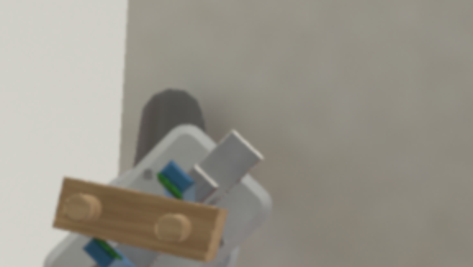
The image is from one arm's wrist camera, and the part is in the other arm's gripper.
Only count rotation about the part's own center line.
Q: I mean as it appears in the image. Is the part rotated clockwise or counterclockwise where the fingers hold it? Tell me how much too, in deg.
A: counterclockwise, 31.2°
